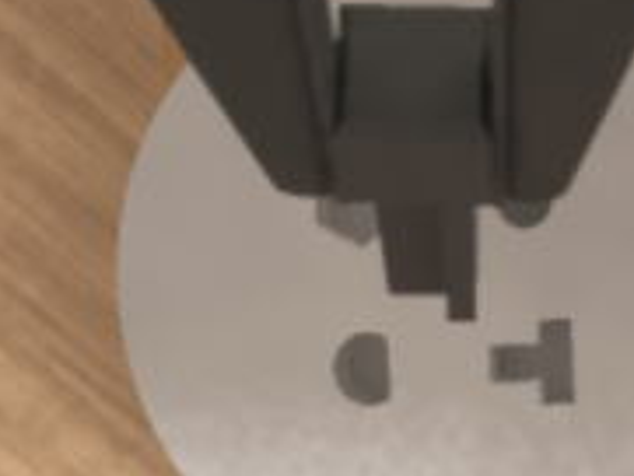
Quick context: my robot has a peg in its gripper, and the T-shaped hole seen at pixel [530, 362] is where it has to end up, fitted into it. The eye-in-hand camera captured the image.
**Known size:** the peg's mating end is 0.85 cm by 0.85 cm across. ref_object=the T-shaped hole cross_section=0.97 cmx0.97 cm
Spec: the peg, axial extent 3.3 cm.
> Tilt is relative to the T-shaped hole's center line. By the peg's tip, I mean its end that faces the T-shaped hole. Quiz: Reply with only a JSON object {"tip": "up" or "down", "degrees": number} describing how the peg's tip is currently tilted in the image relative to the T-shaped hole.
{"tip": "down", "degrees": 29}
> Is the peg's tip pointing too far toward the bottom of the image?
Yes
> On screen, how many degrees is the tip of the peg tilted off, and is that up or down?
29°, down
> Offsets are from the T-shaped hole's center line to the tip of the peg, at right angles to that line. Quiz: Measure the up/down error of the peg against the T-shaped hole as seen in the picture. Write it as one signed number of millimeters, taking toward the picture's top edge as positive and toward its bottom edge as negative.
+9.4 mm
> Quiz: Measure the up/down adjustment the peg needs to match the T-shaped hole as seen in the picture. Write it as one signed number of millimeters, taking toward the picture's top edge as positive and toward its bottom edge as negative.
-9.4 mm
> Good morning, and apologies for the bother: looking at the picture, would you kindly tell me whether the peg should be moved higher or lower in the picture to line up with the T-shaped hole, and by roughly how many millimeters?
Lower, by 9.4 mm
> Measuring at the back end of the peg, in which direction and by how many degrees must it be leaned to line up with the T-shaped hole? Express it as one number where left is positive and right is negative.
+6°
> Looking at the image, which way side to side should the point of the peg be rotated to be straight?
Right
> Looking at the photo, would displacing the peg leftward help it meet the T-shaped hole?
No
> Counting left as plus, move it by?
-6.4 mm
